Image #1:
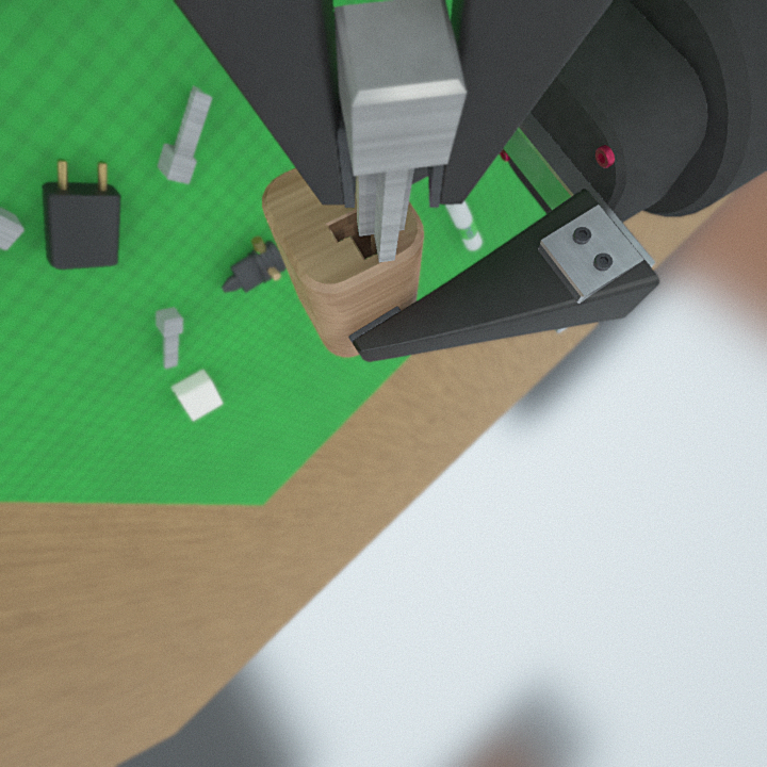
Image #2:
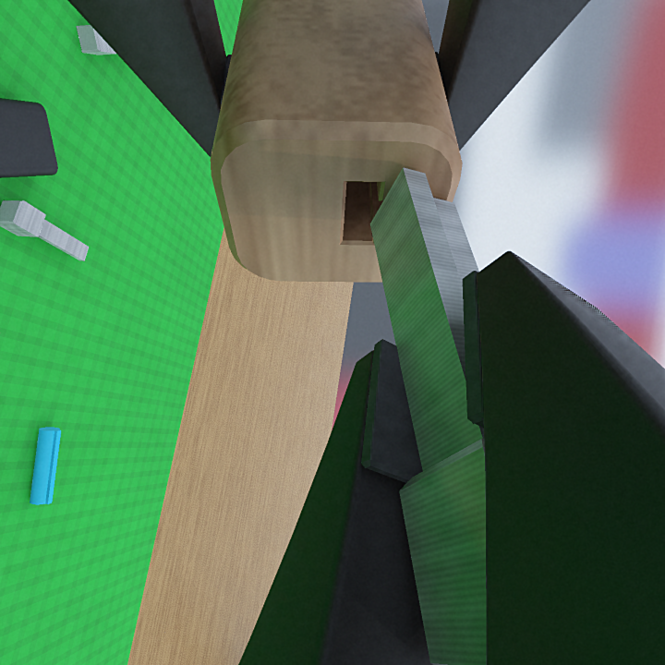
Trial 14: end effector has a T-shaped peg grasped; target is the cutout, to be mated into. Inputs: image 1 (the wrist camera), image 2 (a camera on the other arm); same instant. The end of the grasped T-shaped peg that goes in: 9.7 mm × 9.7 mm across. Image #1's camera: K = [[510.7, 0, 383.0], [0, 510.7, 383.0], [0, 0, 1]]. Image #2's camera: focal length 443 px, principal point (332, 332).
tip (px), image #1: (383, 240)
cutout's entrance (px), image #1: (362, 233)
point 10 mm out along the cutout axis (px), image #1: (359, 205)
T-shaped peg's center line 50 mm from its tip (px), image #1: (399, 44)
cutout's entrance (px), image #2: (383, 216)
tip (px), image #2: (417, 204)
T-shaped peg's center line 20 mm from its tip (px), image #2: (454, 329)
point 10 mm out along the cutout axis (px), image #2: (389, 271)
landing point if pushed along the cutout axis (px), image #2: (416, 200)
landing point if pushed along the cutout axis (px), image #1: (383, 242)
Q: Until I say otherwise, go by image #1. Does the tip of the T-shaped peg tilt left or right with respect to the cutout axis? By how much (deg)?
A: left, 3°
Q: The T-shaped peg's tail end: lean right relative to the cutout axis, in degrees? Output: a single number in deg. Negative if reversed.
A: 3
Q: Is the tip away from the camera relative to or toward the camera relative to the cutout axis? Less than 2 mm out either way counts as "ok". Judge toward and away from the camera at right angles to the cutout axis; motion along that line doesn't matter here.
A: toward
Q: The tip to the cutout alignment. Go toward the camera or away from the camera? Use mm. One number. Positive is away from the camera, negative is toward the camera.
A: 2.5
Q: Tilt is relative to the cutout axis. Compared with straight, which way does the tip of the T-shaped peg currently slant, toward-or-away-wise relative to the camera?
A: Away from the camera
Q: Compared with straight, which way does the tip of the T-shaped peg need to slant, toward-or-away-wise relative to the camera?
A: Toward the camera
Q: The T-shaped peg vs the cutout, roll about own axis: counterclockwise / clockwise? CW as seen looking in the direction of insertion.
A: clockwise
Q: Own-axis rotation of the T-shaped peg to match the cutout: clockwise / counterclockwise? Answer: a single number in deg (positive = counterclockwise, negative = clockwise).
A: 19
